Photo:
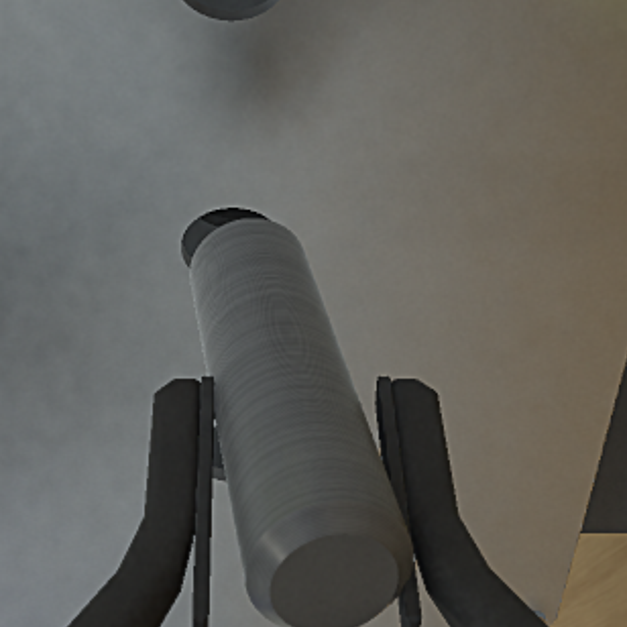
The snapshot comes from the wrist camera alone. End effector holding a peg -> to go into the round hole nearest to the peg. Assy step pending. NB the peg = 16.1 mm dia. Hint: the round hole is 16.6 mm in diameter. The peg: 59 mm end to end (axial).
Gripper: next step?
Tilt the peg's back end 8 degrees to the left and 12 degrees further from the camera, pivoting on its tip. Shift the peg 2.0 mm to the left and 15.4 mm further from the camera. Then guide it straight in.
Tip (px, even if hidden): (246, 263)
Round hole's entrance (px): (232, 248)
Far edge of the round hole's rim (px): (232, 286)
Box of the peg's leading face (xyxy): [203, 224, 289, 301]
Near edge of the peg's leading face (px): (245, 224)
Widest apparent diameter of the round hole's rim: 104 px
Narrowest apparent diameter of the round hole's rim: 78 px
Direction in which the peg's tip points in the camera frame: [-0.13, -0.40, 0.91]
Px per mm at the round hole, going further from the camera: 4.8
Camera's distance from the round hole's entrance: 18.9 cm
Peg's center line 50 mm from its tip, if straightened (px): (247, 591)
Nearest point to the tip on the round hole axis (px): (231, 343)
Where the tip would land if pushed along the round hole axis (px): (246, 171)
